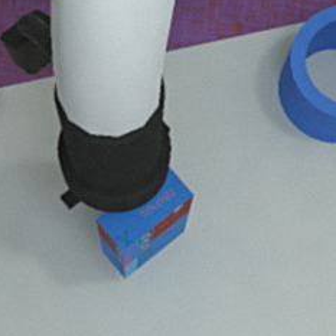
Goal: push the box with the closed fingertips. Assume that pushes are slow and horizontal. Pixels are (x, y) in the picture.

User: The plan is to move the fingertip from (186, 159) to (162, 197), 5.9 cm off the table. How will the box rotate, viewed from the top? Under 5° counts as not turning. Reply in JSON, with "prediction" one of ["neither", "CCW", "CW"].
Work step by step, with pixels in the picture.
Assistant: In the picture, it goes mostly down.
The center of mass is at (144, 226).
The push's line passes through the center of mass.
Pushing down, through the center of mass, slides it with almost no turn.
Answer: {"prediction": "neither"}
